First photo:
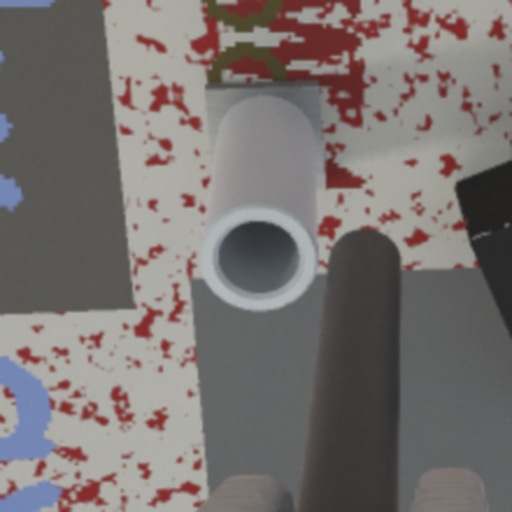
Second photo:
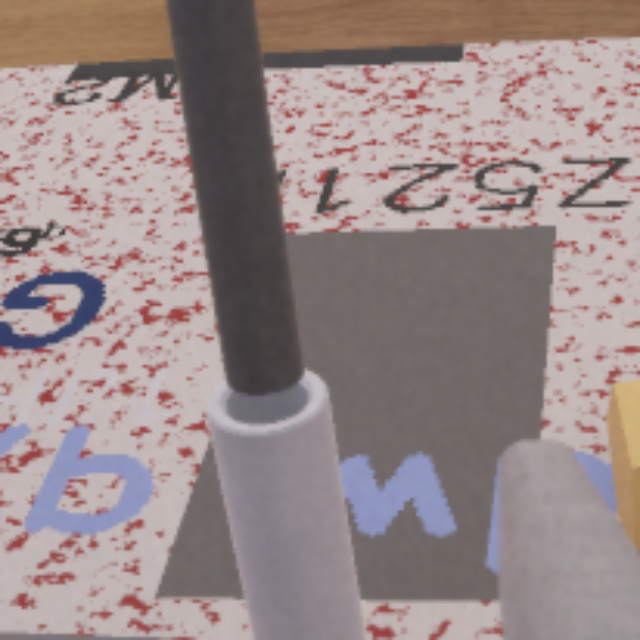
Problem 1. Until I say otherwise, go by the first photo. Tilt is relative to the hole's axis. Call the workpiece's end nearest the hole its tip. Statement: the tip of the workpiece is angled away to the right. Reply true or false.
true
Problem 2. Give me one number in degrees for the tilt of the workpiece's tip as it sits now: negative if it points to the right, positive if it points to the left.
-4°
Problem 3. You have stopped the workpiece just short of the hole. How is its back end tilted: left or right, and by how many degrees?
Left, 4°
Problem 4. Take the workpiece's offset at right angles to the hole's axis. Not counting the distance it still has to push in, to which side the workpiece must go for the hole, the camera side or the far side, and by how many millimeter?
To the far side, 4 mm.
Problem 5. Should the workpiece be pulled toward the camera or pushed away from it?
pushed
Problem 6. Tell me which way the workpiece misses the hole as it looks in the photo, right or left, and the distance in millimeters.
Right, 12 millimeters
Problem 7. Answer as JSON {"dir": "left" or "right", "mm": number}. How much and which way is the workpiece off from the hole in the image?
{"dir": "right", "mm": 12}
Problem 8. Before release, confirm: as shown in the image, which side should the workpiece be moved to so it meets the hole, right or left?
Left
